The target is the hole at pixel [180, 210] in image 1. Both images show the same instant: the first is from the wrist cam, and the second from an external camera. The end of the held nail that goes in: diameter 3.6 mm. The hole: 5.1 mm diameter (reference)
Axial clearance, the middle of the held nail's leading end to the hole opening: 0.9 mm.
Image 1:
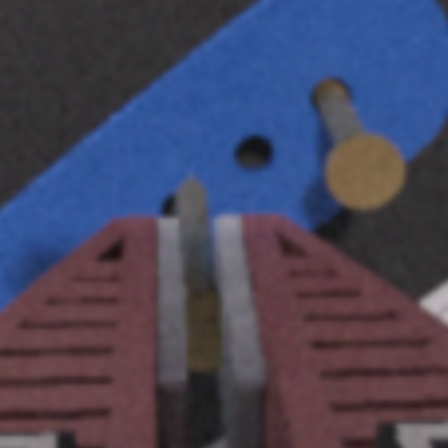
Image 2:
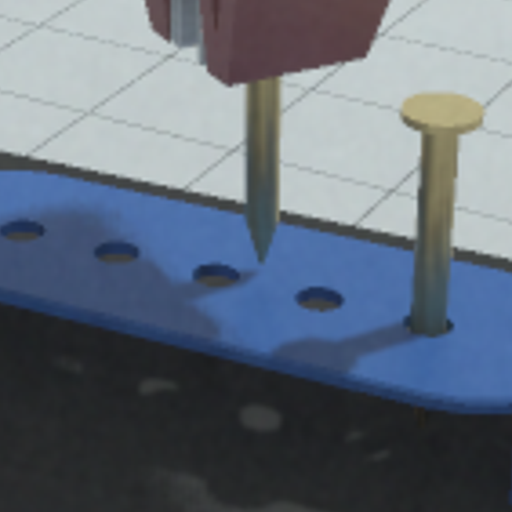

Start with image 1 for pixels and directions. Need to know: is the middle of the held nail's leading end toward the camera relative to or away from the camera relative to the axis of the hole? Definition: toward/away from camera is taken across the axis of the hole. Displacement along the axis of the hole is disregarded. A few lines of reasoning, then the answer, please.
Image 1: tip at (190, 177), hole at (180, 210)
Image 2: tip at (261, 263), hole at (215, 275)
Let g be the gap along the axis, d the offset away from image 1's camera, and s the offset to the right in image 1
s ≈ 1.4 mm
In image 1 it looks -4.0 mm out along the axis: 0.41 g + 0.91 d - 0.01 s = -4.0
In image 2 it looks 1.4 mm out along the axis: 0.87 g - 0.26 d - 0.42 s = 1.4
Solving: g = 0.9 mm, d = -4.8 mm
Answer: toward
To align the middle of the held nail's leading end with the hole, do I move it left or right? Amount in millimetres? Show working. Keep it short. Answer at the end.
Tip at (190, 177), hole at (180, 210)
Gap along the axis ≈ 0.9 mm
Pushed straight in, it lands at (190, 174)
Its miss has a component of 11.7 px right
Scale that way ≈ 8.16 px/mm
Offset = 11.7 / 8.16 = 1.4 mm
Answer: left, 1.4 mm
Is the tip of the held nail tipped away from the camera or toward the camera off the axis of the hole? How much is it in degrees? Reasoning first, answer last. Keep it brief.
Tip at (190, 177)
30 mm back along its center line: (200, 299)
If it were straight, that would be at (199, 294)
The difference has a component of 5.4 px away from the camera
At about 9.05 px/mm, that's 5.4 / 9.05 = 0.6 mm
Its back end leans asin(0.6 / 30) = 1° that way, so its tip points toward the camera
Answer: toward, 1 degree
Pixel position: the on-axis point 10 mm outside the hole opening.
(182, 245)
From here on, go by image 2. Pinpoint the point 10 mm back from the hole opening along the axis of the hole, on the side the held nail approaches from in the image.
(217, 192)
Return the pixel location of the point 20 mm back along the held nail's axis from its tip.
(263, 94)
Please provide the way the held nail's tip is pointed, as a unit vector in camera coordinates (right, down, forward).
[0.06, 0.90, 0.43]
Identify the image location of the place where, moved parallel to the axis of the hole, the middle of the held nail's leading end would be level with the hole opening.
(261, 270)
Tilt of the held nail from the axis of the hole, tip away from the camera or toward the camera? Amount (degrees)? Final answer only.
away, 1 degree
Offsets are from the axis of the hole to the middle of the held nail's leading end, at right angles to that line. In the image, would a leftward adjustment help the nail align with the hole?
Yes
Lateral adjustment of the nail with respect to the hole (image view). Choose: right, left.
Left
